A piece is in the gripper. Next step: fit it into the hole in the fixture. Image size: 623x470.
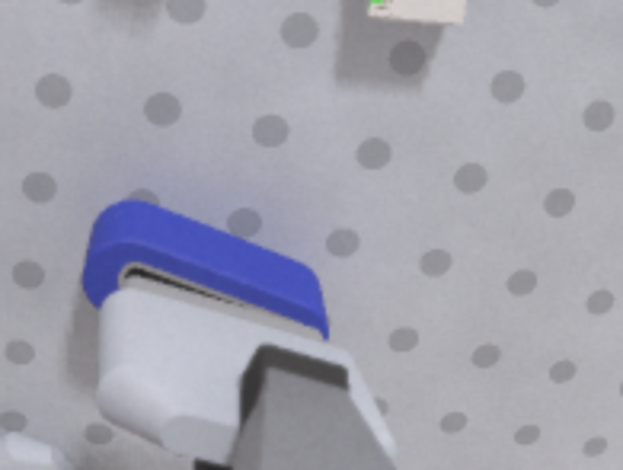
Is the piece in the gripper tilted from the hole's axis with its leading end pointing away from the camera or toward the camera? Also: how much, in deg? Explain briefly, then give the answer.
Leading end at [223, 314]
20 mm back along its center line: [237, 369]
If it were straight, that would be at [226, 391]
The difference has a component of 19.8 px toward the camera
At about 5.33 px/mm, that's 19.8 / 5.33 = 3.7 mm
Its tail end leans asin(3.7 / 20) = 11° that way, so its leading end points away from the camera
Final answer: 11 degrees away
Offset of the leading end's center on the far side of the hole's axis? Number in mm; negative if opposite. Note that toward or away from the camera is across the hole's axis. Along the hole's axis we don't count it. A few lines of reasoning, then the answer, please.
Leading end at [223, 314], hole at [214, 307]
Gap along the axis ≈ 13.9 mm
Pushed straight in, it lands at [221, 269]
Its miss has a component of 37.8 px toward the camera
Scale that way ≈ 4.67 px/mm
Offset = 37.8 / 4.67 = 8.1 mm
Final answer: -8.1
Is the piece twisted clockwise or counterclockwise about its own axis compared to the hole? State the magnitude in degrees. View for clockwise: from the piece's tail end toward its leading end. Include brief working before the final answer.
Across its leading end, its midline runs from [122, 285] to [319, 342]
Matched to the hole, that would run from [125, 278] to [315, 349]
So it's rolled about 4° counterclockwise
Final answer: 4 degrees counterclockwise
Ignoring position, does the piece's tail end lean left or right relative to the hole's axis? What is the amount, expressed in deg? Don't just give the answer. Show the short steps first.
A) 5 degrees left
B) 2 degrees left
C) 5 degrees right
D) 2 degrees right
Leading end at [223, 314]
20 mm back along its center line: [237, 369]
If it were straight, that would be at [226, 391]
The difference has a component of 11.7 px right
At about 6.84 px/mm, that's 11.7 / 6.84 = 1.7 mm
Its tail end leans asin(1.7 / 20) = 5° that way, so its leading end points left
Final answer: C
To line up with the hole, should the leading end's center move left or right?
left
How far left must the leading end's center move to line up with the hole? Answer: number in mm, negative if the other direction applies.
1.5
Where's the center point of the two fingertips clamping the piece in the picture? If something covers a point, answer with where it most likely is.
[266, 417]
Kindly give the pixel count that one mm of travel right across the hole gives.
5.5
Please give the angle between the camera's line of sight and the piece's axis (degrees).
24
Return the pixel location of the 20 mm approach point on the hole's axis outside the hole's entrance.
[216, 376]
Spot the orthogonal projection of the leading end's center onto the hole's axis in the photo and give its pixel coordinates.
[215, 354]
